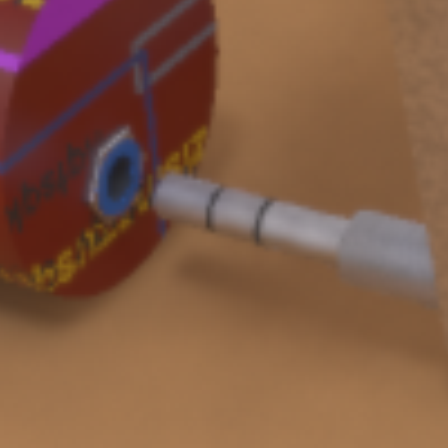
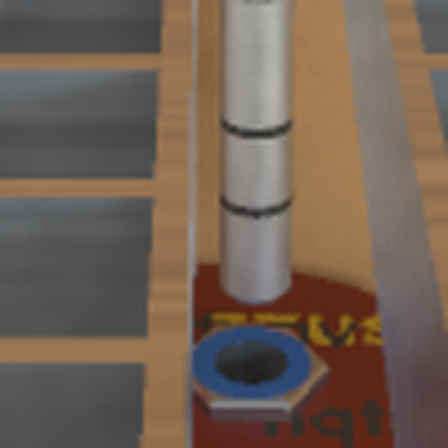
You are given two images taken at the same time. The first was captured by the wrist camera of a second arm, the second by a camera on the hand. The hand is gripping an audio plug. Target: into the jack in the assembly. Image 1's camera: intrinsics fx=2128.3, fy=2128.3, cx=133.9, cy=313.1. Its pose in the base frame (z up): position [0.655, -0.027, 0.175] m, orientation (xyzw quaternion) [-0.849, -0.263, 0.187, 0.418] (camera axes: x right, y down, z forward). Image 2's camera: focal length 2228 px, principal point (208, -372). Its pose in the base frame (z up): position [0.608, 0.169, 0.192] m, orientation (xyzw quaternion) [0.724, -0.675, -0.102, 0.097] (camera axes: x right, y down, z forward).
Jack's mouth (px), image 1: (119, 177)
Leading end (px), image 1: (161, 194)
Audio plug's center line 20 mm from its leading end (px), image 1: (289, 228)
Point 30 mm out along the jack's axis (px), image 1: (310, 229)
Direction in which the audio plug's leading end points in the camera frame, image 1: [-0.83, -0.26, 0.50]
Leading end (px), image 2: (255, 289)
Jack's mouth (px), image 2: (250, 362)
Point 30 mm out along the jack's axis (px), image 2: (252, 56)
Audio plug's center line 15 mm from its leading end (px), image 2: (256, 137)
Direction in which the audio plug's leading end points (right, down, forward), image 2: [0.00, 0.96, 0.28]
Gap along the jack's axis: 7 mm
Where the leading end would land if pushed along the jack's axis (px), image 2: (254, 359)
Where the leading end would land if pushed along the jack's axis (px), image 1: (118, 182)
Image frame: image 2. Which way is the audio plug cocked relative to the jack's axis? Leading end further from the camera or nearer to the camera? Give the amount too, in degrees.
0°
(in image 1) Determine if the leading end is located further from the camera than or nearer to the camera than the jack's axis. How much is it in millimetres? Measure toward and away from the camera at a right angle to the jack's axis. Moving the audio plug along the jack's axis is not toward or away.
0 mm
